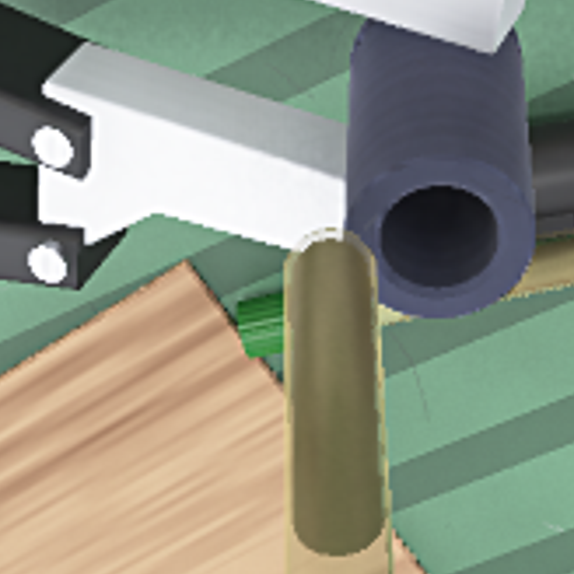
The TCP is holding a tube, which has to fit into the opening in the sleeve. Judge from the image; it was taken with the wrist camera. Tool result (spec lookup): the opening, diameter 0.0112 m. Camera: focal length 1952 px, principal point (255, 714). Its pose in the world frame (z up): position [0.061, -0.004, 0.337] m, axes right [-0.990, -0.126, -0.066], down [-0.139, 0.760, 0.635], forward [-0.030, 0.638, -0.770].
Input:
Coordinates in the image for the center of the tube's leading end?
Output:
(330, 263)
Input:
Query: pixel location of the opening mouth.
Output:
(439, 242)
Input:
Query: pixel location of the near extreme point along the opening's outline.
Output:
(441, 189)
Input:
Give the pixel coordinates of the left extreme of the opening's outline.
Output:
(379, 242)
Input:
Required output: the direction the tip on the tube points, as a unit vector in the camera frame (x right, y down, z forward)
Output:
[0.01, -0.74, 0.68]
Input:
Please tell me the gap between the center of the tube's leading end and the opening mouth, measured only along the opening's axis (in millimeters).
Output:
4.6
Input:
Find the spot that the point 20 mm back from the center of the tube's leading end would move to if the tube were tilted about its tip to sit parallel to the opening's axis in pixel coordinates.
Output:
(324, 400)
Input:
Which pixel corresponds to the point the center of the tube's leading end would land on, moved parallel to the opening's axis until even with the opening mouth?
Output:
(331, 235)
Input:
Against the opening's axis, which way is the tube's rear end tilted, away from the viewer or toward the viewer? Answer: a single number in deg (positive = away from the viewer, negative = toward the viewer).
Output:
0
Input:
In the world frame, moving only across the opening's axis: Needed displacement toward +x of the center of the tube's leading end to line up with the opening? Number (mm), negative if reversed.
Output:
-10.0
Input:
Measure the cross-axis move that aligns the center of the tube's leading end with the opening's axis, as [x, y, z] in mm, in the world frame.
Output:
[-10.0, -0.8, -0.2]
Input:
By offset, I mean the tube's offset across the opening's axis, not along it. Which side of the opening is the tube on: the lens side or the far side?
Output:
the lens side
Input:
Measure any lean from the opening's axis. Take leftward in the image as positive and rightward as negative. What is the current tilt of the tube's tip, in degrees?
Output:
2°
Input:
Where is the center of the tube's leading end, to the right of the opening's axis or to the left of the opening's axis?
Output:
left
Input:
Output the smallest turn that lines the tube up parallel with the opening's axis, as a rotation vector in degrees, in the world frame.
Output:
[0, 2, 0]
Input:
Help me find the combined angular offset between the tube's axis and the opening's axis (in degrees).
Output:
3
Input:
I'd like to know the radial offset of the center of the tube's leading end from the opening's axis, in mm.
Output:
10.0
